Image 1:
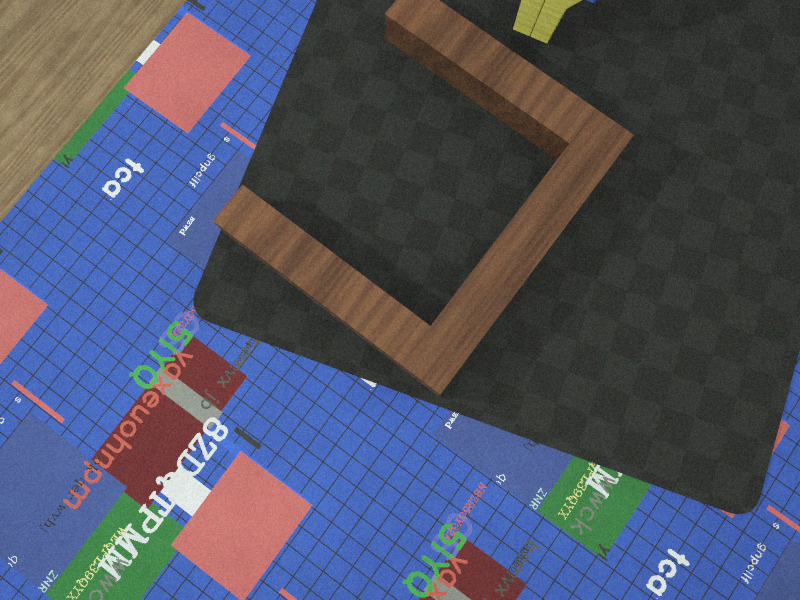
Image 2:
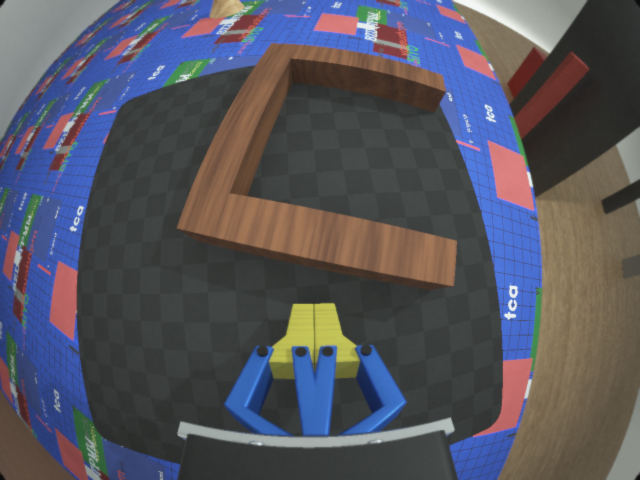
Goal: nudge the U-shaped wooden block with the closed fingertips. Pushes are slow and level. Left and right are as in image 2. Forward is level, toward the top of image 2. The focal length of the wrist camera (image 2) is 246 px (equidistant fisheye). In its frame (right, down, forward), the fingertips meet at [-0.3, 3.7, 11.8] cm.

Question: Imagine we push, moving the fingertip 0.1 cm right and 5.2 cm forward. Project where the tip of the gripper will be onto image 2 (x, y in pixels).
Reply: [316, 214]

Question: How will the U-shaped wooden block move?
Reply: It slides along with almost no turn.
